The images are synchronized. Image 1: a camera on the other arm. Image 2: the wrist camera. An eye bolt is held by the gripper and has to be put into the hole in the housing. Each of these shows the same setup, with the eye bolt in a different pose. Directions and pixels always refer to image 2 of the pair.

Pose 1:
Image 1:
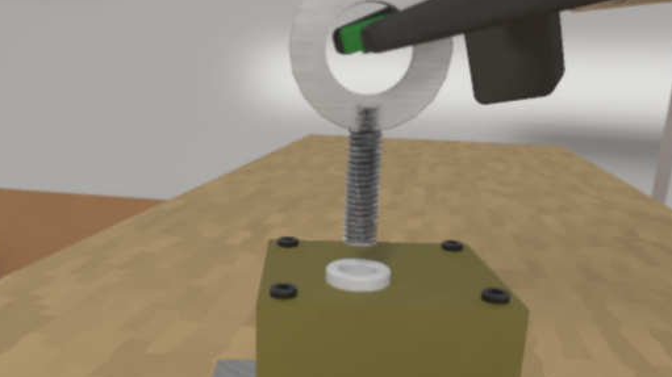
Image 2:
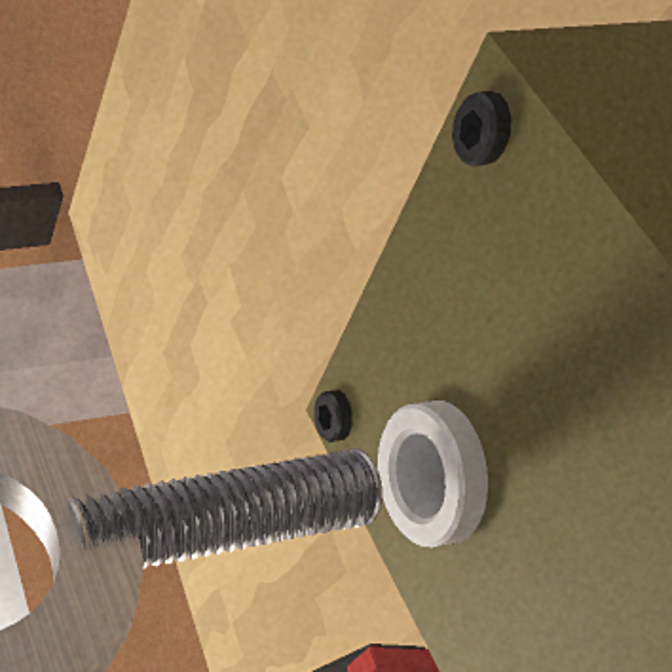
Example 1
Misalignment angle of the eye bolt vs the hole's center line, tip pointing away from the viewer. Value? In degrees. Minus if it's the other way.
0
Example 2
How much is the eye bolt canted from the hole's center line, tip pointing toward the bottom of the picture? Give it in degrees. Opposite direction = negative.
0
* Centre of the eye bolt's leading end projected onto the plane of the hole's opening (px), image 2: [415, 476]

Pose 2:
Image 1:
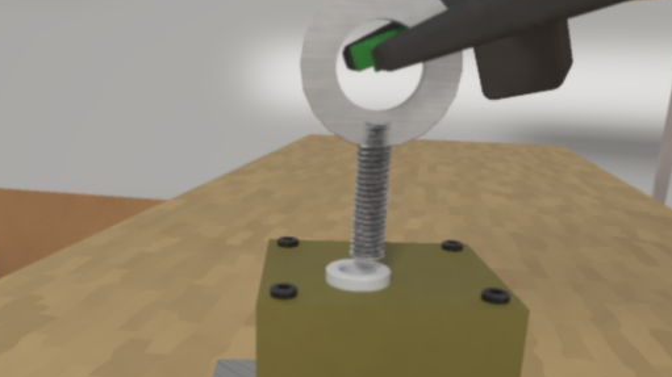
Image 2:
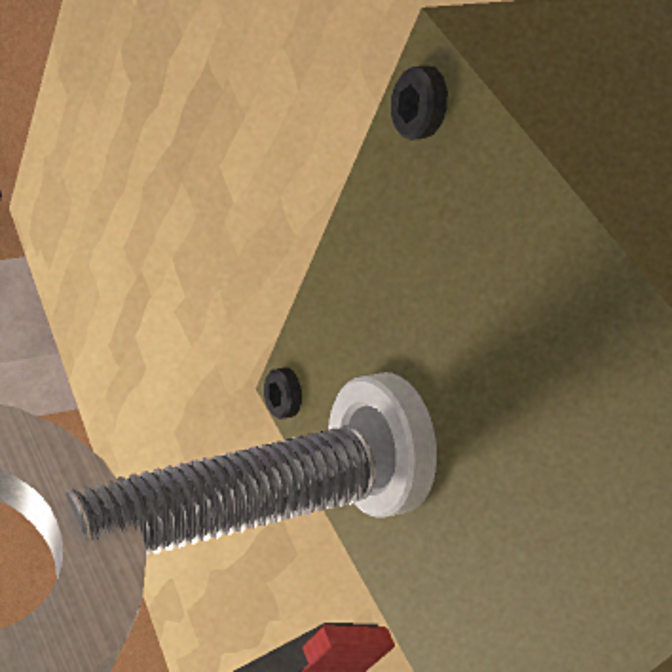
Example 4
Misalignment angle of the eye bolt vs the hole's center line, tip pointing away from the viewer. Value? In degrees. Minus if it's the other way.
-1
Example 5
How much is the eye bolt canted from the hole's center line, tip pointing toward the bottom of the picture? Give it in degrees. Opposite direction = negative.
-1
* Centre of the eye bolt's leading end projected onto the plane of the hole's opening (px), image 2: [377, 458]

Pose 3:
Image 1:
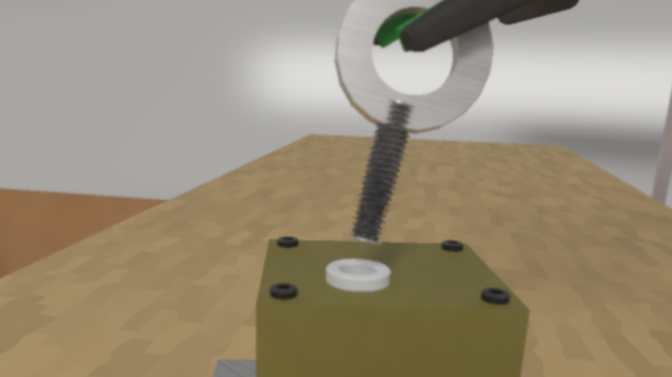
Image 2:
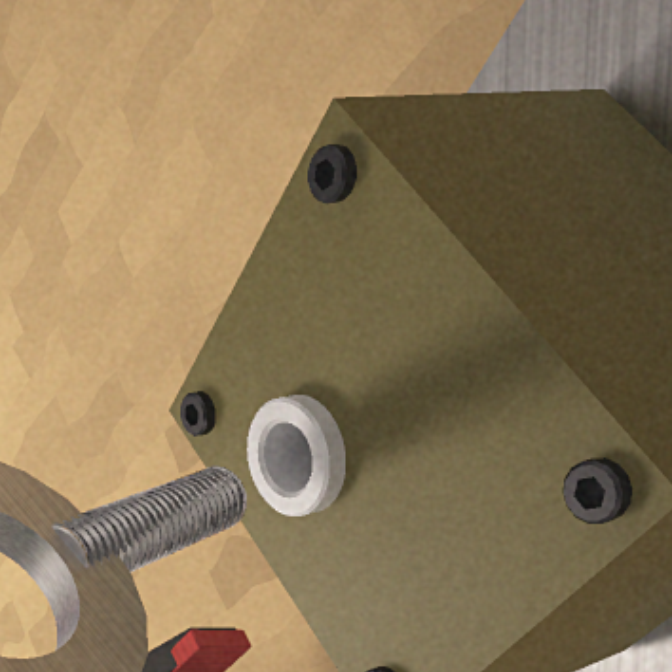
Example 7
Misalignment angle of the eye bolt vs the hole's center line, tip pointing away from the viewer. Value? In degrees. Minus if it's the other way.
18
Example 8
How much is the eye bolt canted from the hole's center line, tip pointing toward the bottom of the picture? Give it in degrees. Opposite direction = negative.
-4
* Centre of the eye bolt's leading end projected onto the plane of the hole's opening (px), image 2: [269, 485]

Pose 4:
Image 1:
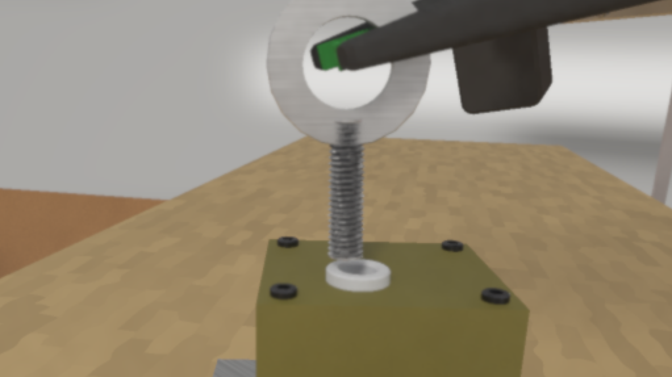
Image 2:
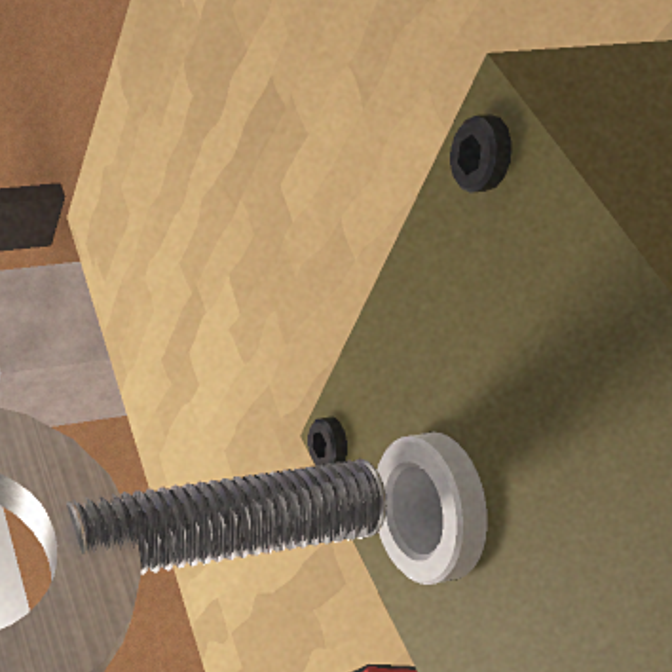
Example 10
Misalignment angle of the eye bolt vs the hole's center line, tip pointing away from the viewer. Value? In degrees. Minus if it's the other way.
-1
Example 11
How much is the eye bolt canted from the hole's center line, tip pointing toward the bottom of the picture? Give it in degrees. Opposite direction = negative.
2
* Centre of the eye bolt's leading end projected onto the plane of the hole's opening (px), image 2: [394, 492]
